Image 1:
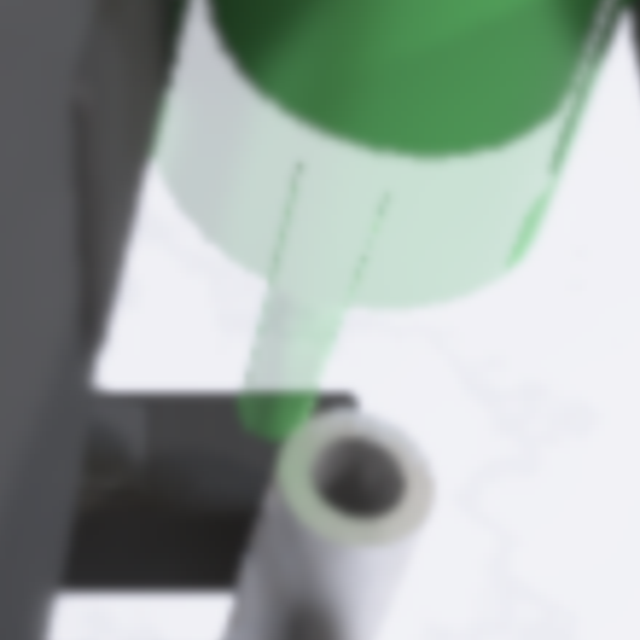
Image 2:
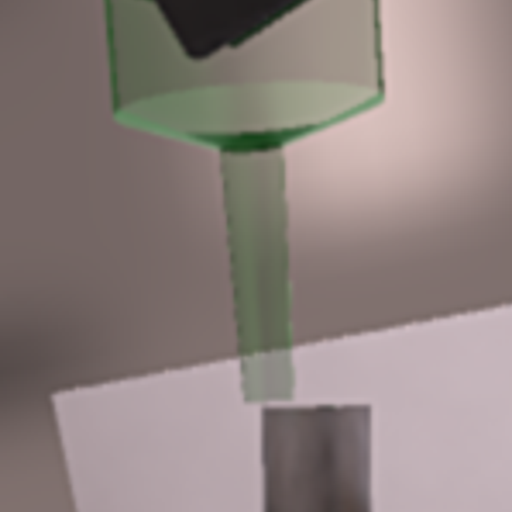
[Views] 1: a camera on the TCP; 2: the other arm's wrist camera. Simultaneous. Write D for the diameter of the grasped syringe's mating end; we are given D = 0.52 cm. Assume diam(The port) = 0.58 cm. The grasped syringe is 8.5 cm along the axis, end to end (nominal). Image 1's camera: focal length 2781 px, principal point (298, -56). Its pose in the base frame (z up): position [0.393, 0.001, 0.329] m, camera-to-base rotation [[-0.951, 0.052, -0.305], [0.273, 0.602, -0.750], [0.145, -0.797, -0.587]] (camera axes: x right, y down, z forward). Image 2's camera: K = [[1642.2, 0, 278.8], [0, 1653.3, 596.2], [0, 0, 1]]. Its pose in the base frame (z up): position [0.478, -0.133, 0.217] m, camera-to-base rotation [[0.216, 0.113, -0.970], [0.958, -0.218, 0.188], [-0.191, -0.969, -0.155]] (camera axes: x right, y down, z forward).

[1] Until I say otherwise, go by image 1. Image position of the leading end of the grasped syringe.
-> (272, 410)
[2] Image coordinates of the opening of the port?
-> (358, 477)
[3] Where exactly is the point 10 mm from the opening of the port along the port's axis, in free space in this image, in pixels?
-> (395, 379)
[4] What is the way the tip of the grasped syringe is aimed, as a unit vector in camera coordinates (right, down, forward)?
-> [-0.19, 0.71, 0.67]
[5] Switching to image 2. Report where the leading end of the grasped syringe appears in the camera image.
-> (269, 402)
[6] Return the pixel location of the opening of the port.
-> (315, 405)
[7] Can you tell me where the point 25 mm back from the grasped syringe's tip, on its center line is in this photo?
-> (247, 85)
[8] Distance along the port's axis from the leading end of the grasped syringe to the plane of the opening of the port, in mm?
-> 0 mm
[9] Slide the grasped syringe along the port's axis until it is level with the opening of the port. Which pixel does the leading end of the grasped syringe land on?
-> (269, 407)
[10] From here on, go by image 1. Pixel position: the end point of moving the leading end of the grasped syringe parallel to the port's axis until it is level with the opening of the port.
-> (270, 414)
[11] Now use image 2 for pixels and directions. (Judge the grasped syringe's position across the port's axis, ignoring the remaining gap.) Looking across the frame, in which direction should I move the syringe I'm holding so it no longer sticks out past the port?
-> To the right.
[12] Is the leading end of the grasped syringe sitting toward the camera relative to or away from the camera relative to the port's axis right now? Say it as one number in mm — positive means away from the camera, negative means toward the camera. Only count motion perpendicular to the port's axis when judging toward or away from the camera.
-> -5
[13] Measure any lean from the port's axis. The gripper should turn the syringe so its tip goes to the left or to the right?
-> So the tip goes to the left.
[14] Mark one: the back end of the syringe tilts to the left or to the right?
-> left
